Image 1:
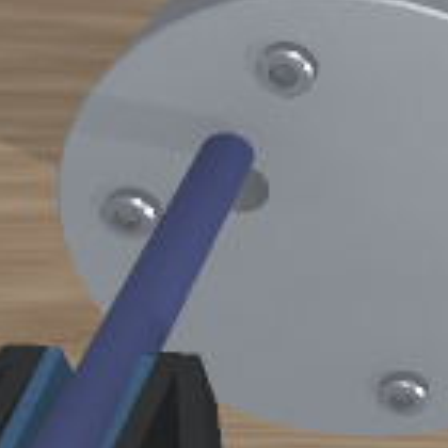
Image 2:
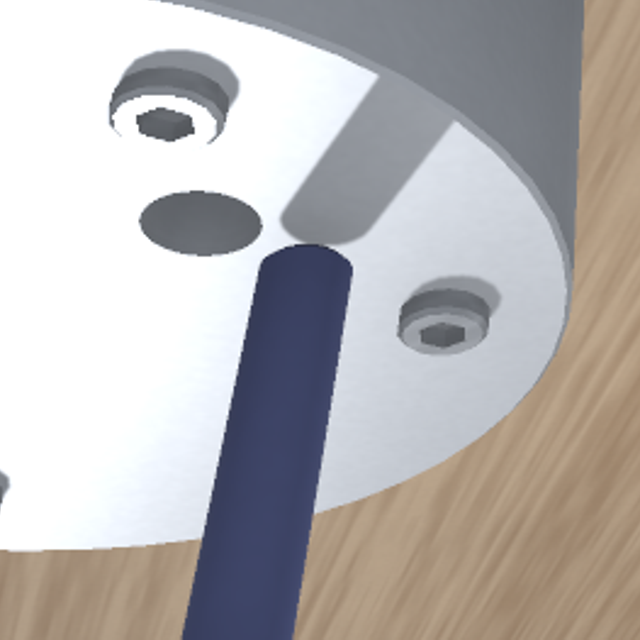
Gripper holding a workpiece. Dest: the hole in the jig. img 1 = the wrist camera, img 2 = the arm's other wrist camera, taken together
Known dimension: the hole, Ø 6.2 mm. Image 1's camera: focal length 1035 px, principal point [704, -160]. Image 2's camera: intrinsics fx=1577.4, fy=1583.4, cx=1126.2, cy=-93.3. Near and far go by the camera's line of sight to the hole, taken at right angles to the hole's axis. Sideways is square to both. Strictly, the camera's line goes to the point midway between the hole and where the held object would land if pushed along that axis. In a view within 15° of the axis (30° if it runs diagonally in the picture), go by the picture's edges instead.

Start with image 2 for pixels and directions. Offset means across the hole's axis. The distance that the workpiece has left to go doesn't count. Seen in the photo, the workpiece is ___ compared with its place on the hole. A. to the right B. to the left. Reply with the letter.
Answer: A

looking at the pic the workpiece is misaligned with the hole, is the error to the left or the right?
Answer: to the right

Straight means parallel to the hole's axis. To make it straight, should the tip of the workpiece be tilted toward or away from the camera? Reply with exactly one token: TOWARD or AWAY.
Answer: AWAY

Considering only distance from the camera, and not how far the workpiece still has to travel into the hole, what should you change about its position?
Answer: Move it closer to the camera

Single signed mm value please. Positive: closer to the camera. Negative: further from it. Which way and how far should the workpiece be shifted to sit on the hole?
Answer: 0.8

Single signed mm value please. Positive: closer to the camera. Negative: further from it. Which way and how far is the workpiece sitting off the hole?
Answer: -0.8
